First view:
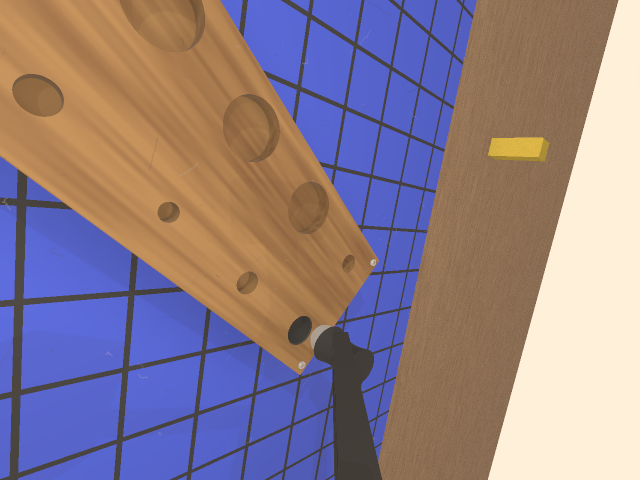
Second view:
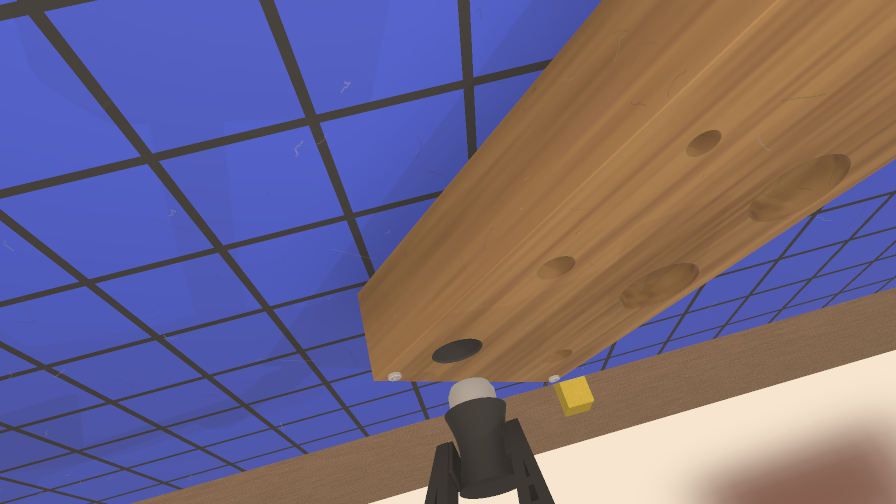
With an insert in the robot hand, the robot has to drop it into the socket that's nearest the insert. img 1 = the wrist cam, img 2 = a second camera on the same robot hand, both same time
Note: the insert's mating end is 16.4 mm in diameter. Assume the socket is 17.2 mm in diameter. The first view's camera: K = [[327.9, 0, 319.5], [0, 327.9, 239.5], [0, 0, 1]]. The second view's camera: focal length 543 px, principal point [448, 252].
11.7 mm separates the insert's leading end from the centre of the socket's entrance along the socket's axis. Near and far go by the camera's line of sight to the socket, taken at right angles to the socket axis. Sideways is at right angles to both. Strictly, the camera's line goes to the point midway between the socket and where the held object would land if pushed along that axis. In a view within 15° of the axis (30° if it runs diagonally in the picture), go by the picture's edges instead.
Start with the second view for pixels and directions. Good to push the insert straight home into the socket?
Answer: No. Tilt the insert's back end 3° right and 6° away from the camera, pivoting on its tip. Move the insert 0.7 mm left and 5.4 mm towards the camera. Then slide it straight in.
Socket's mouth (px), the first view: [300, 330]
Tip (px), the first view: [319, 335]
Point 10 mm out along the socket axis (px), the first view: [310, 337]
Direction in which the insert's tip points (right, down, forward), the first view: [-0.58, -0.27, 0.77]
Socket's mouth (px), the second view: [457, 351]
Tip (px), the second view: [469, 386]
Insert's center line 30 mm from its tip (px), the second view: [490, 473]
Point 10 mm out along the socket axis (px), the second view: [464, 377]
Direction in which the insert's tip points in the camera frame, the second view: [-0.19, -0.76, 0.62]
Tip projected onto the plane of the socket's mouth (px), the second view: [460, 356]
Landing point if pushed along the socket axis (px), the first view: [307, 327]
